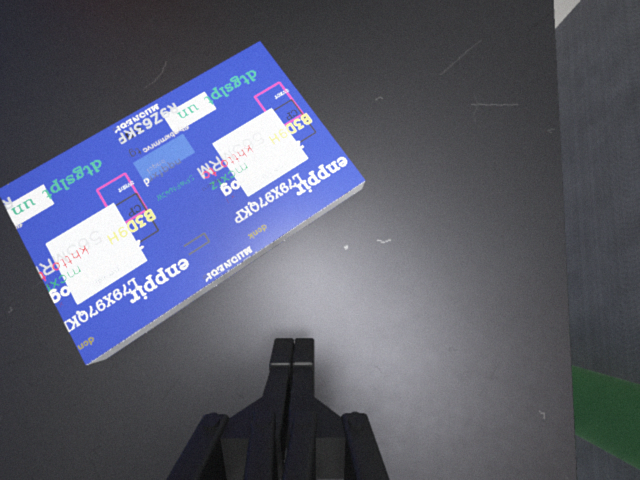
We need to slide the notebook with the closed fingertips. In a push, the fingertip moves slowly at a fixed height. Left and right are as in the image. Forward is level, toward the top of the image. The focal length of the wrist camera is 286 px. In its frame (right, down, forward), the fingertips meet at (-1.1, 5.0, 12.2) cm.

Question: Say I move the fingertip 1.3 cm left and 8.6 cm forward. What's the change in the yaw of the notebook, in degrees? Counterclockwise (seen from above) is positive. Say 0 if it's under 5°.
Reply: 28

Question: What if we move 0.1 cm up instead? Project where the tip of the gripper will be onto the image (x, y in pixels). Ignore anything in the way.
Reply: (294, 357)

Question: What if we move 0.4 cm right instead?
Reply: (304, 357)

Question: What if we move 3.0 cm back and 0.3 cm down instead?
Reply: (294, 431)
